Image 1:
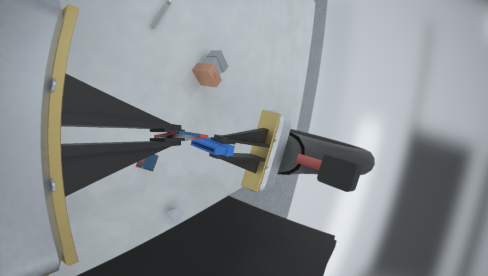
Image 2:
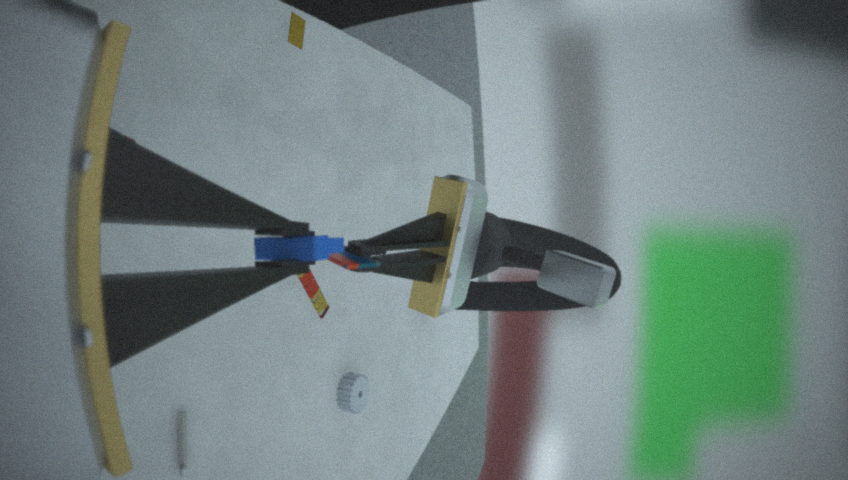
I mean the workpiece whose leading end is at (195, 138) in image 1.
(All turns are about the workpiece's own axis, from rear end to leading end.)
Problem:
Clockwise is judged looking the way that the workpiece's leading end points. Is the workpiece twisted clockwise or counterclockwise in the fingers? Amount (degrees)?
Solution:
Counterclockwise, 7 deg
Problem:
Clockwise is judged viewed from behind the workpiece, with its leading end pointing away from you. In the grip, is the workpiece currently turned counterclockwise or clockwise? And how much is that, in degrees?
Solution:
Counterclockwise, 7 deg
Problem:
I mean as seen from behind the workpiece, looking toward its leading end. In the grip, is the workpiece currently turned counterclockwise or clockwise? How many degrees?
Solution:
Counterclockwise, 7 deg
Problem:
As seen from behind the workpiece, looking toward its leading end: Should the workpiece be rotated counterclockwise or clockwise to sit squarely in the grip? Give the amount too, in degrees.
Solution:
Clockwise, 7 deg
